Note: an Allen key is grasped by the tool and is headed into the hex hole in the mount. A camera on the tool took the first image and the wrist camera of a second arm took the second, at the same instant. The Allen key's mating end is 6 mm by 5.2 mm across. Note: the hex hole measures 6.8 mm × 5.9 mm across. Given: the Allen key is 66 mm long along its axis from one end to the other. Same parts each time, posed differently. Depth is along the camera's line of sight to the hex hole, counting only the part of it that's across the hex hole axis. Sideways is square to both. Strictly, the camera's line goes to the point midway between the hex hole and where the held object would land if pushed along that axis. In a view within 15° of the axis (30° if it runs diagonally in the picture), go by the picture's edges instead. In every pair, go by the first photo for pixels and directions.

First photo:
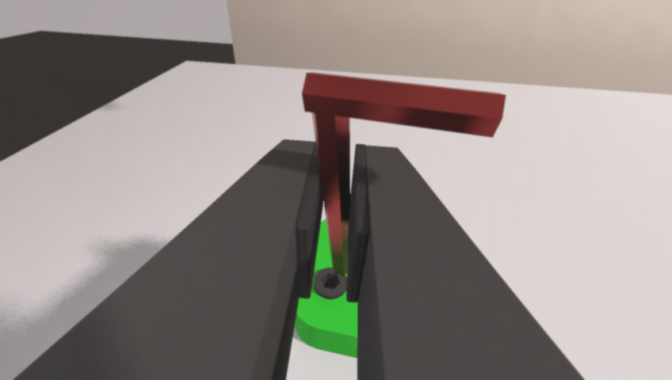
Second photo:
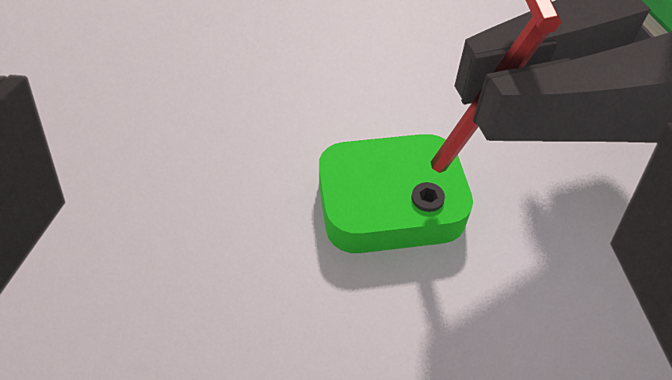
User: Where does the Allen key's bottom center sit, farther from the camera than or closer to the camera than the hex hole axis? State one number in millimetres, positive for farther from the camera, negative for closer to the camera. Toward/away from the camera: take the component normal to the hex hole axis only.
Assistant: -2.8
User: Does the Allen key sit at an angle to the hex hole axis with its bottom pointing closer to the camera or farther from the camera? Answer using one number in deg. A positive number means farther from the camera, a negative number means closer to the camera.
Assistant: 16
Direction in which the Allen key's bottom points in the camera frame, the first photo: [0.04, 0.60, 0.80]

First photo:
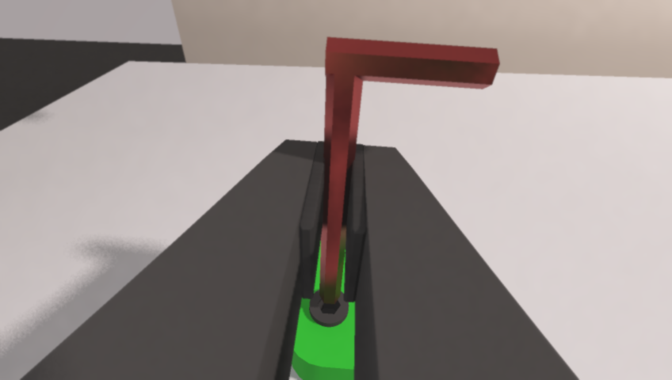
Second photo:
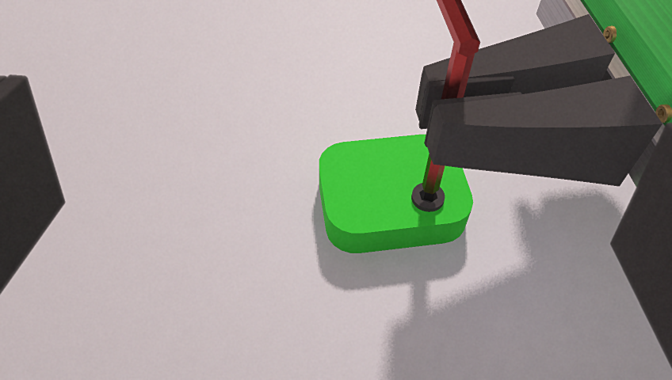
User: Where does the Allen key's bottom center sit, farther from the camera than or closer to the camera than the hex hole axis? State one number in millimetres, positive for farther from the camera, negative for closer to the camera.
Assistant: 0.0
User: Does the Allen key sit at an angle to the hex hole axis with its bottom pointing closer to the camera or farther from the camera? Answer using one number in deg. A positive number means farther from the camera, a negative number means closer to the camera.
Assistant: 0
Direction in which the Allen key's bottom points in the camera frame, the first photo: [-0.05, 0.80, 0.60]

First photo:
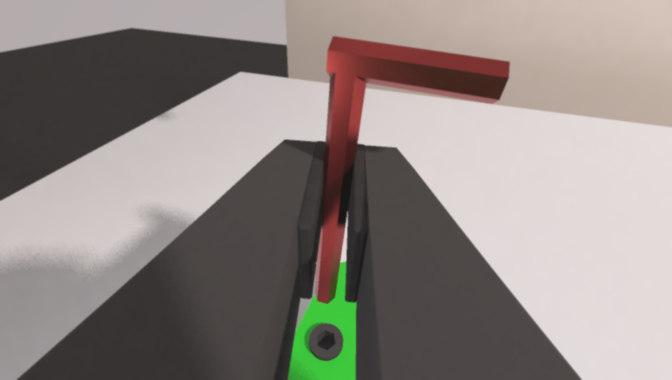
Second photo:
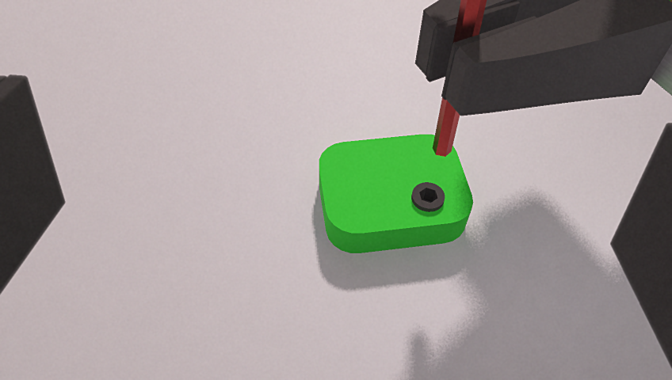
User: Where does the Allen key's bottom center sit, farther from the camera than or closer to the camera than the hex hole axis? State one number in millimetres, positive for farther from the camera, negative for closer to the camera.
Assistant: 0.2
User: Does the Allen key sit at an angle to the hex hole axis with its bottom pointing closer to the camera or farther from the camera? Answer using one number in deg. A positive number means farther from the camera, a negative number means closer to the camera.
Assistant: 0
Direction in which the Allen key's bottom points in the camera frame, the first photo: [-0.08, 0.79, 0.60]

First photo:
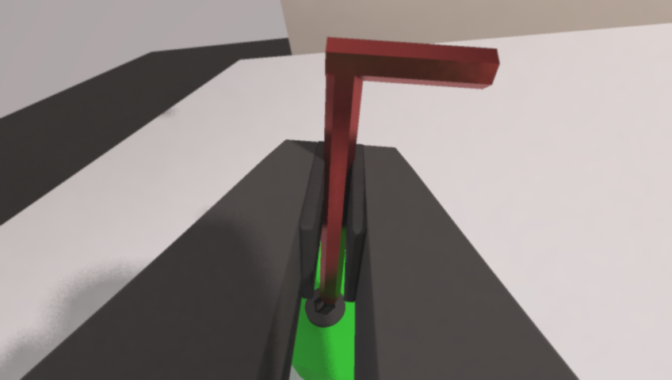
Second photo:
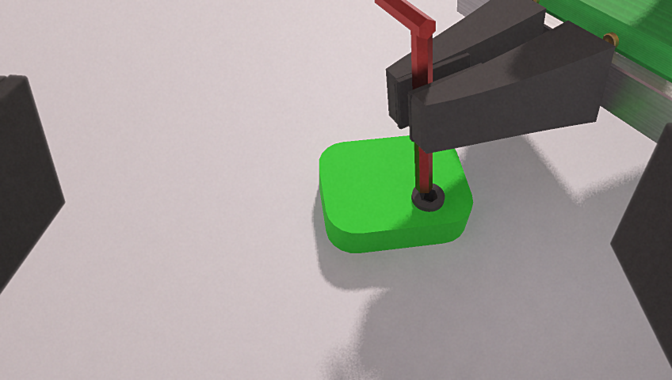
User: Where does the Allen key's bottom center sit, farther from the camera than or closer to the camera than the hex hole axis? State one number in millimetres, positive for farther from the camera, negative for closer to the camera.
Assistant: 0.4
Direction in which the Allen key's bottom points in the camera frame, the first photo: [-0.05, 0.80, 0.60]

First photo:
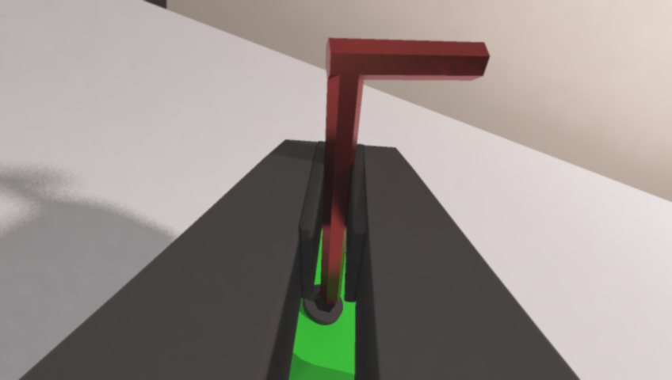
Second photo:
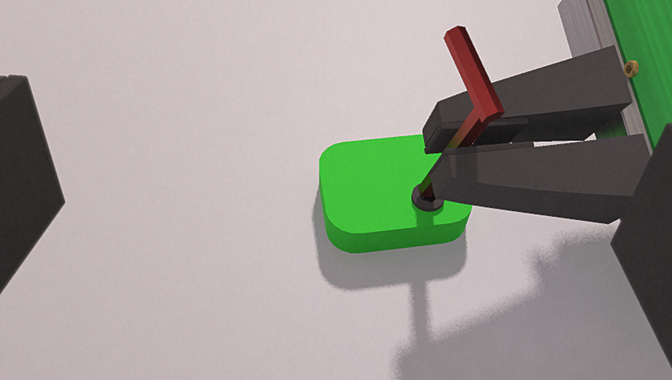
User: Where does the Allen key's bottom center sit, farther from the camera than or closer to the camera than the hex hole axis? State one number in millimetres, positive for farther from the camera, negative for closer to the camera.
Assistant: 1.4
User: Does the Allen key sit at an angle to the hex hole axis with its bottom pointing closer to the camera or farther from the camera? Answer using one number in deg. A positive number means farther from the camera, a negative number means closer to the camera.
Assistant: 10
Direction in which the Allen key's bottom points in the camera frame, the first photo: [-0.05, 0.80, 0.60]

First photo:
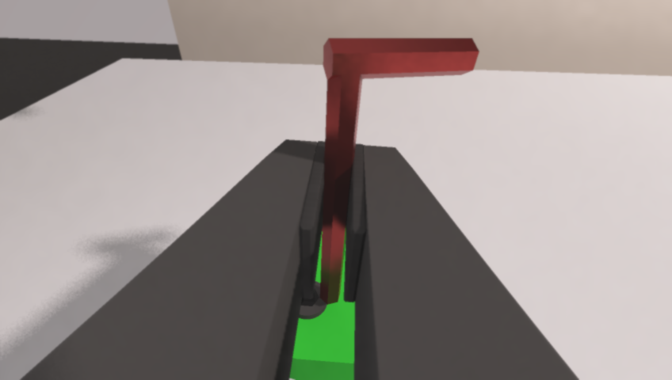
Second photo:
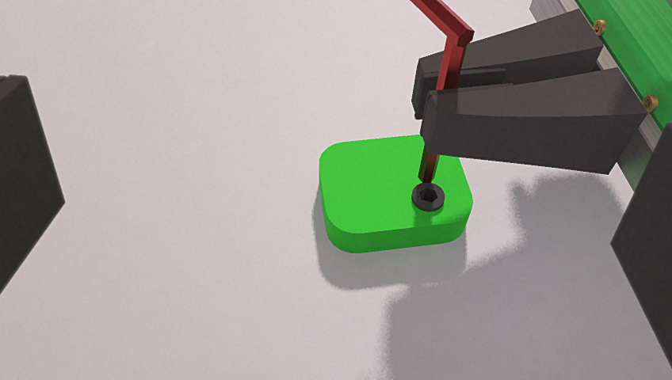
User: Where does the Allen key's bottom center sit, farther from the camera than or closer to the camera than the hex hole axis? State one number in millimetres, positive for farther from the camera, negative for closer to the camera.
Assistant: -0.9
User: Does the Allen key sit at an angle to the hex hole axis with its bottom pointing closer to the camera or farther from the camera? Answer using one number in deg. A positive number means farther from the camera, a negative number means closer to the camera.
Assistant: 0
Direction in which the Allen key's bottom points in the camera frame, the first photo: [-0.05, 0.80, 0.60]
